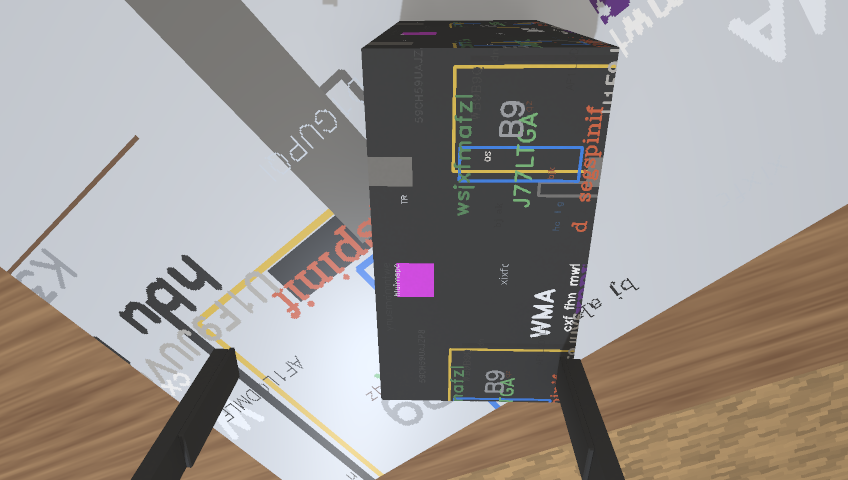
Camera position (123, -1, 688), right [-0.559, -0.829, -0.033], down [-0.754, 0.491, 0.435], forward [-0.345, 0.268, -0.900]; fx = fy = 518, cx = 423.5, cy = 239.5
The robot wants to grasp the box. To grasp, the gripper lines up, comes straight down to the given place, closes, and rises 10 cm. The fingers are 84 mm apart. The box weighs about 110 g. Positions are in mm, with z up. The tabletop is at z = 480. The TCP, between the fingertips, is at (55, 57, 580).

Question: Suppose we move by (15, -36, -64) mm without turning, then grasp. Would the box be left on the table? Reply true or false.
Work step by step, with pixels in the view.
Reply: Open fingertips: (349, 167) and (592, 172)
Their height above the table: 36 mm
Way in: clear.
The fingers overlap it by 64 mm from their tips.
Width at the pads: 50 mm
Once gripped, the pads press on it head-on.
Weight: about 110 g
Center of mass: (470, 181), 2 mm horizontally from the middle of where it's gripped
The pads can hold that.
Answer: false

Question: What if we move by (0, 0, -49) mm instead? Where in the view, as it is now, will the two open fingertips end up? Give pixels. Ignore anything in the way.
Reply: (287, 271) and (529, 277)

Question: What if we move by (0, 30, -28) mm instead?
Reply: (201, 346) and (457, 353)
